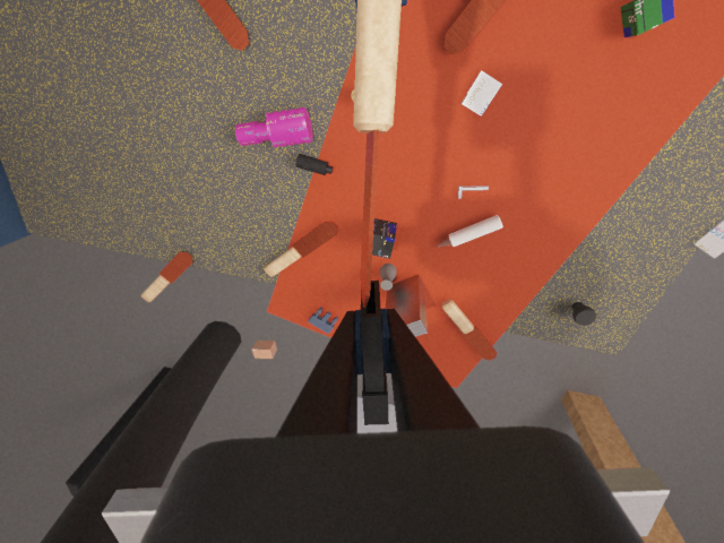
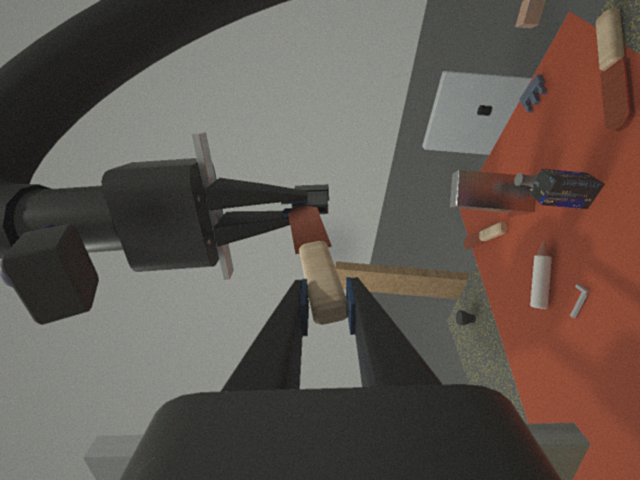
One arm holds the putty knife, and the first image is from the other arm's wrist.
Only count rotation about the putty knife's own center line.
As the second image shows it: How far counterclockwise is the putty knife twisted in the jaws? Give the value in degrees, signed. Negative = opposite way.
6
